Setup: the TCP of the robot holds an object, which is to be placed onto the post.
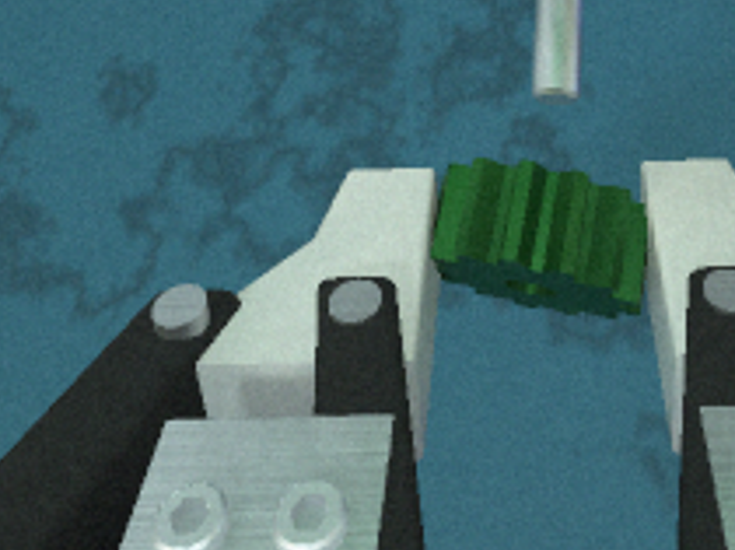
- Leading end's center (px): (547, 195)
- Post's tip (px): (556, 100)
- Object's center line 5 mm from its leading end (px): (538, 243)
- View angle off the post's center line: 74°
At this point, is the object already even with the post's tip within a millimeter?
No
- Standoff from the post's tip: 8.7 mm
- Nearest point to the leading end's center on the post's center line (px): (553, 184)
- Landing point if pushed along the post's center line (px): (550, 114)
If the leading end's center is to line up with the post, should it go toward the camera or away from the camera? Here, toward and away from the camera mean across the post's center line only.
Toward
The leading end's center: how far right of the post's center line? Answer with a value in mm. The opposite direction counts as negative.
-0.6
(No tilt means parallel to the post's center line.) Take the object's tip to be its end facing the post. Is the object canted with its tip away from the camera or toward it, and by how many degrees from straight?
Tip away from the camera, 4°
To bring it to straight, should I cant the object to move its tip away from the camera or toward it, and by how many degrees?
Tip toward the camera, 4°
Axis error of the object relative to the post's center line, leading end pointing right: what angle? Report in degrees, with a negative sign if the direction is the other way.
8
